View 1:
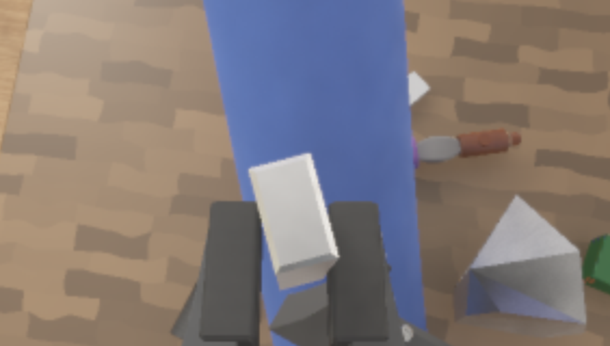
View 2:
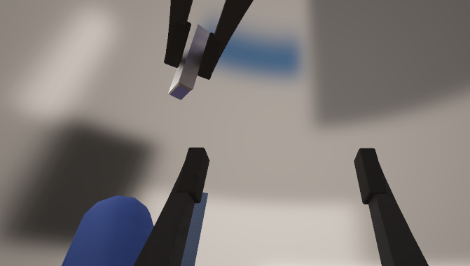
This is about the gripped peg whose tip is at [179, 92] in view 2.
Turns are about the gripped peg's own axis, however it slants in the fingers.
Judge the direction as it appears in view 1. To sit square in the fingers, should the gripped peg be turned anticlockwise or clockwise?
Clockwise
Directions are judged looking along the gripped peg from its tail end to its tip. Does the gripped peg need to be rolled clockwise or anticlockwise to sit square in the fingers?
Clockwise
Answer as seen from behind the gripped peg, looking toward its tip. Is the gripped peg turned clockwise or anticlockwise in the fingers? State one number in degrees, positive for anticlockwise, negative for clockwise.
15
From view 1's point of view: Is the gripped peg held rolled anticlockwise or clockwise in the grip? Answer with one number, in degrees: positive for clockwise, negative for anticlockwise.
-15
